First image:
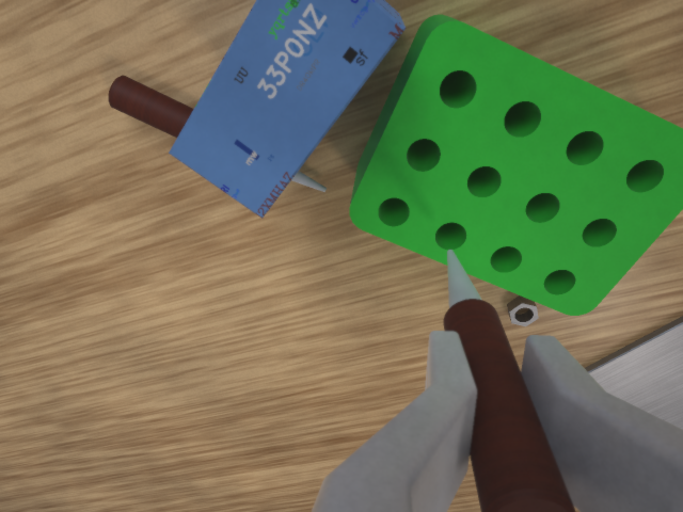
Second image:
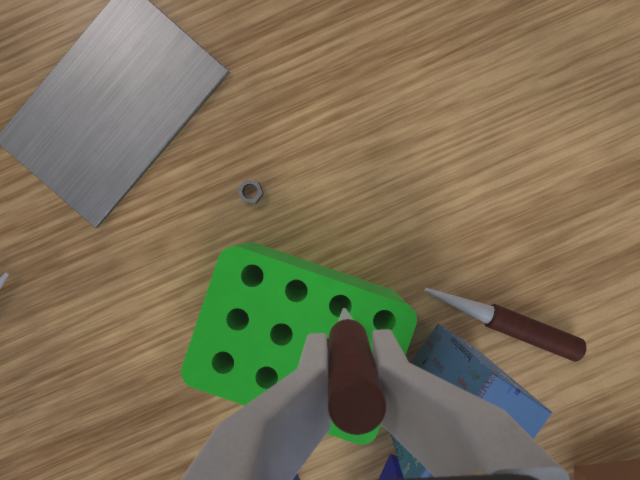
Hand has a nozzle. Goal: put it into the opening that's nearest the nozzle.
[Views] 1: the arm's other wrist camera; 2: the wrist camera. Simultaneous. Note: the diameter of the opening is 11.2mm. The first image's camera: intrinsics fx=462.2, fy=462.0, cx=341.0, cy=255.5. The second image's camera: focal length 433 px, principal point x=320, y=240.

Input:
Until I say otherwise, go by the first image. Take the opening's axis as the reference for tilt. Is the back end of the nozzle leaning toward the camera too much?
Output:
Yes

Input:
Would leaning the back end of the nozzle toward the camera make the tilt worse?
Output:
Yes

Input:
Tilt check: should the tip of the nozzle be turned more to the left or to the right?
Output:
right
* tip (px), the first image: x=450, y=252
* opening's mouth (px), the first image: x=450, y=236
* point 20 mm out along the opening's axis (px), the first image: x=457, y=264
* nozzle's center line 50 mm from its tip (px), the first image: x=477, y=343
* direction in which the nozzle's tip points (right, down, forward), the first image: [0.08, -0.45, 0.89]
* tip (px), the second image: x=344, y=310
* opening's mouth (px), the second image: x=340, y=306
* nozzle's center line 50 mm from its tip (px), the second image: x=349, y=346
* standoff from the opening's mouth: 12 mm
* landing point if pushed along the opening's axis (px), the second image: x=343, y=305
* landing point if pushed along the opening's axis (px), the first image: x=446, y=236

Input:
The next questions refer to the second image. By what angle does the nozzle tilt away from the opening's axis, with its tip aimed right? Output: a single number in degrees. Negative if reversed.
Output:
1
